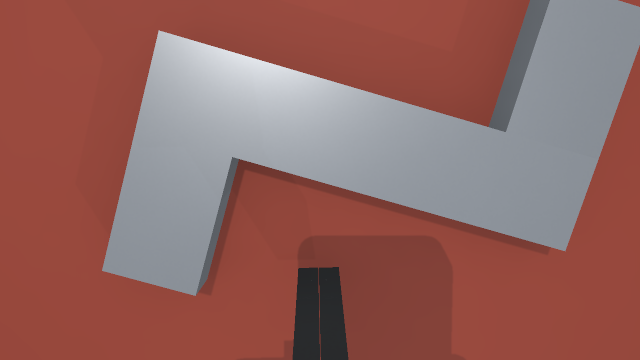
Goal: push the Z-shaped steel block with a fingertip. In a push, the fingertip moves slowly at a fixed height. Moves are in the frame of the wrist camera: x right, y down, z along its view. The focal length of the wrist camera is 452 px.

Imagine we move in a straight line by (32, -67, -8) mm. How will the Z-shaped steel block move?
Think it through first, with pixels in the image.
The push goes from (318, 286) to (428, 63).
In the image, it goes mostly up.
The center of mass is at (366, 143).
The push's line passes right of the center of mass.
Pushing up, right of the center of mass, turns it counterclockwise.
Answer: It slides, and turns counterclockwise by about 20° (seen from above).
